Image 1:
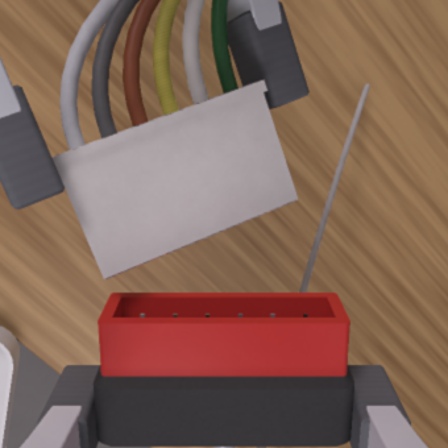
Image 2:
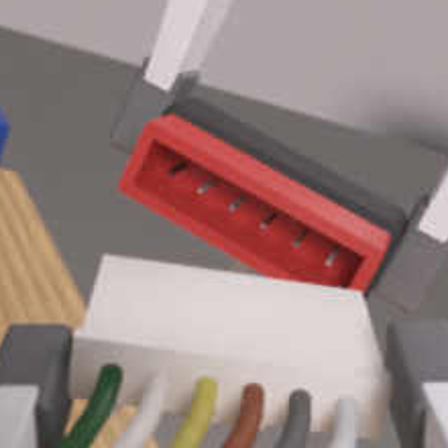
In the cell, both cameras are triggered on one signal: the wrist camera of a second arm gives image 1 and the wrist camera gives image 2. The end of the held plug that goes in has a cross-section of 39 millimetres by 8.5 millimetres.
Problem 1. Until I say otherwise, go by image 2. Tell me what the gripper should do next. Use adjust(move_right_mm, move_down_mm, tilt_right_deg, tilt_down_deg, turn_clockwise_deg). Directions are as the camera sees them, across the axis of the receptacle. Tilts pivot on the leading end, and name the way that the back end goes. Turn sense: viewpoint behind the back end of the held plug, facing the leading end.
adjust(-0.6, -9.3, -16, -10, 15)
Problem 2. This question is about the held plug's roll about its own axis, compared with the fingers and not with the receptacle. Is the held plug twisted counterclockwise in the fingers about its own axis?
No
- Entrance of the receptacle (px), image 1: [223, 306]
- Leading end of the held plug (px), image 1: [199, 235]
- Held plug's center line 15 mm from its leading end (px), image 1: [172, 161]
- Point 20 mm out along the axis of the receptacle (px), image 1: [223, 200]
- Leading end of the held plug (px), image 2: [229, 296]
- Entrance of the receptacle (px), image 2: [245, 219]
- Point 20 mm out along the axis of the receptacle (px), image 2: [207, 253]
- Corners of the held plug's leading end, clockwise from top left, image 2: [104, 253], [361, 290], [349, 338], [97, 303]
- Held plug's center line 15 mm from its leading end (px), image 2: [229, 352]
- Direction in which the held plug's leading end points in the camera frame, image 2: [0.00, -0.31, 0.95]
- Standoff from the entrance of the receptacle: 11.3 mm
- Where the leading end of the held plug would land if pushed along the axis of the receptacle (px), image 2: [248, 274]
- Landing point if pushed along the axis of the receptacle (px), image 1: [200, 289]
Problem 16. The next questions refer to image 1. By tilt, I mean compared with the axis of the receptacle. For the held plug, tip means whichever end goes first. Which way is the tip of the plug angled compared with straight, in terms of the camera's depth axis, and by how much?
Toward the camera, 3°
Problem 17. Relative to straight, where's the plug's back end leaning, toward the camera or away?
It's leaning away from the camera.
